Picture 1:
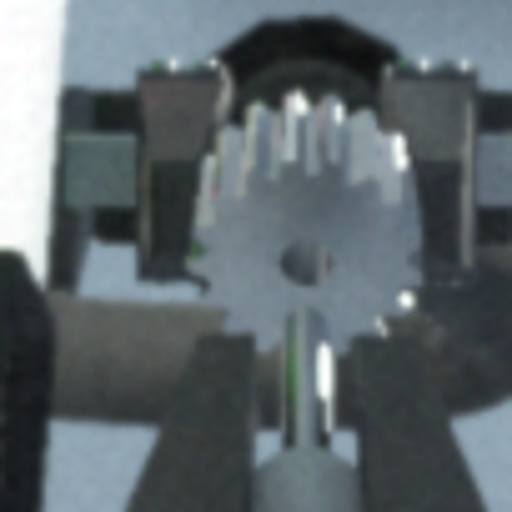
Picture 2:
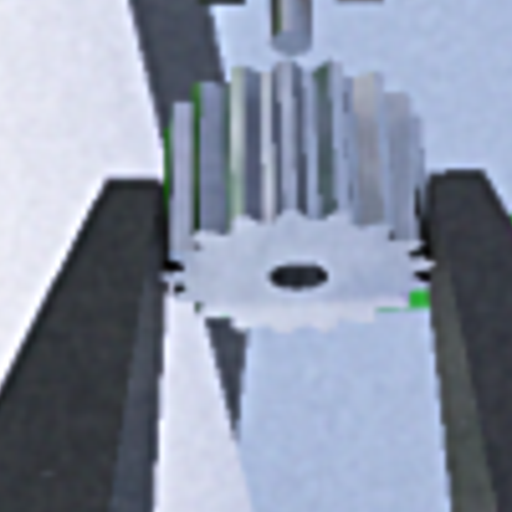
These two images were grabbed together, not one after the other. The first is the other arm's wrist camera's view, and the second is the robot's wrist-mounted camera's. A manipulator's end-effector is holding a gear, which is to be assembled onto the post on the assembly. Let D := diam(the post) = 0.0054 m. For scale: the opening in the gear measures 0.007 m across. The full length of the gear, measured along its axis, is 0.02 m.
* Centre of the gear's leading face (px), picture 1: (306, 263)
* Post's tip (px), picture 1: (306, 325)
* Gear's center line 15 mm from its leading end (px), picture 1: (307, 207)
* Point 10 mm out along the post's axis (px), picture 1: (306, 282)
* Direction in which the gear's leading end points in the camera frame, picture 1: [-0.01, 0.50, -0.87]
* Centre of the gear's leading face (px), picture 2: (293, 131)
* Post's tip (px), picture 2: (291, 43)
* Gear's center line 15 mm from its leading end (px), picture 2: (297, 240)
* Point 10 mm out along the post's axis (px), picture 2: (292, 110)
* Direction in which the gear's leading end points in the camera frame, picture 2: [-0.03, -0.81, 0.58]
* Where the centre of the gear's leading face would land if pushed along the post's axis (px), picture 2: (291, 51)
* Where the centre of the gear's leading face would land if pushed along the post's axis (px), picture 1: (306, 314)
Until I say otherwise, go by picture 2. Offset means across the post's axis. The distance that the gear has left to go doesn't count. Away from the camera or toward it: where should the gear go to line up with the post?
Toward it
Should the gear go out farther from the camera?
No
